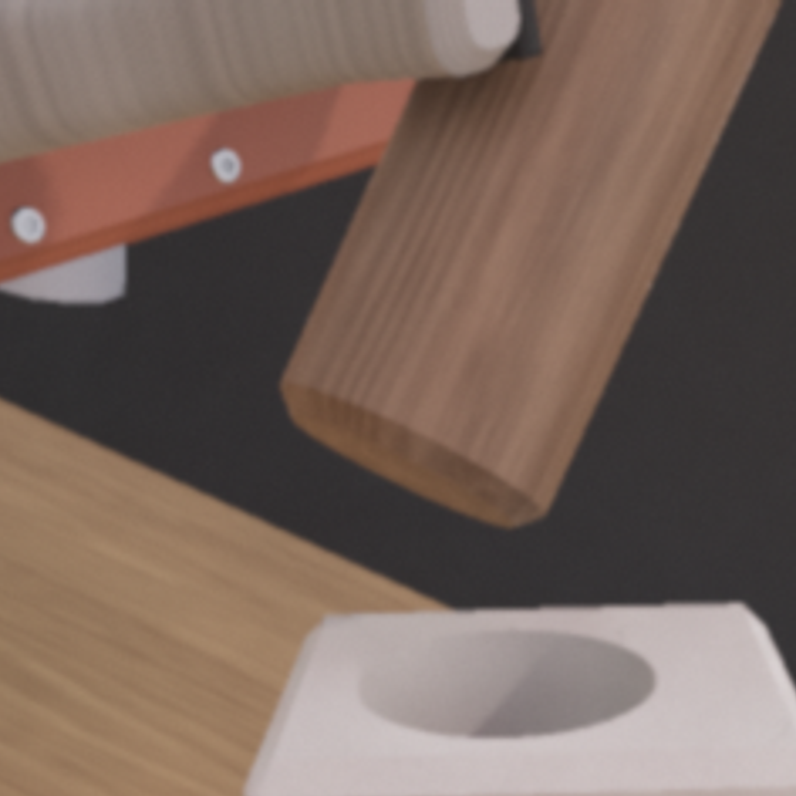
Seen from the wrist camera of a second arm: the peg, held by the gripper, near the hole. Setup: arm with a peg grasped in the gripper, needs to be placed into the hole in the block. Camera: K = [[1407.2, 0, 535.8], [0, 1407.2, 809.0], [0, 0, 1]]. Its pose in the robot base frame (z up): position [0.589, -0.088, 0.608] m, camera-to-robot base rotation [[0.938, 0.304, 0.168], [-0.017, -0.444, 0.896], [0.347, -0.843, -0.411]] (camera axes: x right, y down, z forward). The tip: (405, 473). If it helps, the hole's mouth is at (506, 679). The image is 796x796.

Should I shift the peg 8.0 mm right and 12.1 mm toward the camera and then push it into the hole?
Not yet. Tilt the peg's tail end 27.7° left and 20.6° toward the camera, pivoting on its tip. Then make that move, and guide it straight in.

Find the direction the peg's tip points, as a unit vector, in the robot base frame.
[-0.11, -0.33, -0.94]

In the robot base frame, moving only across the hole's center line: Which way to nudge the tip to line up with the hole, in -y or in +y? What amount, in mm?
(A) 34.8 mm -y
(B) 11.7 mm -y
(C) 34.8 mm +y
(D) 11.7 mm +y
B

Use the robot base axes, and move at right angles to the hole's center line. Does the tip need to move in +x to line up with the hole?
yes

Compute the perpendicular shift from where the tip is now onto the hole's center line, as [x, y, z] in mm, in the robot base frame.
[8.0, -11.7, 3.2]

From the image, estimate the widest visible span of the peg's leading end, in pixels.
246 px

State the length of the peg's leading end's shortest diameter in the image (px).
27 px

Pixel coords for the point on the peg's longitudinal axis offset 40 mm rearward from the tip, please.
(595, 50)

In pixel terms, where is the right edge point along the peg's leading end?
(514, 526)

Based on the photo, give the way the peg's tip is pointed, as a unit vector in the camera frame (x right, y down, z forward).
[-0.42, 0.90, 0.07]

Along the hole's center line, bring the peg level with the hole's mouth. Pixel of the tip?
(415, 637)

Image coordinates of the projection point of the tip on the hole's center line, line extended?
(500, 503)
